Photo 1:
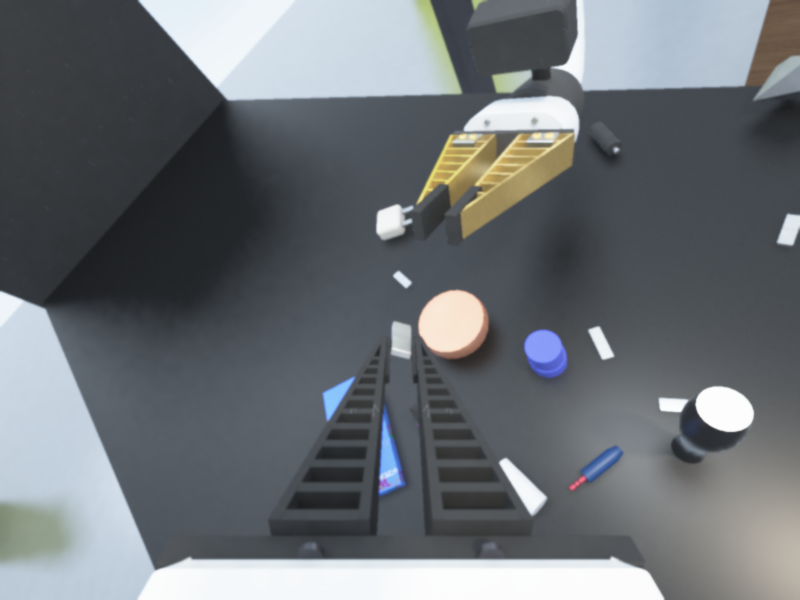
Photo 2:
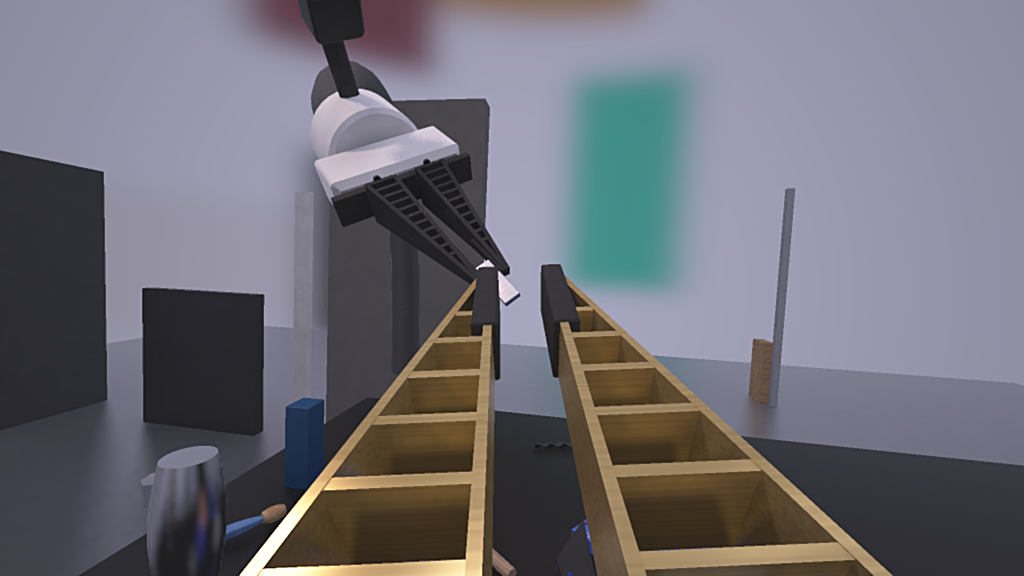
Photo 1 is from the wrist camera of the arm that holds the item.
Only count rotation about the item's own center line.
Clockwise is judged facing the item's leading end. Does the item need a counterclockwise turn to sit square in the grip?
No
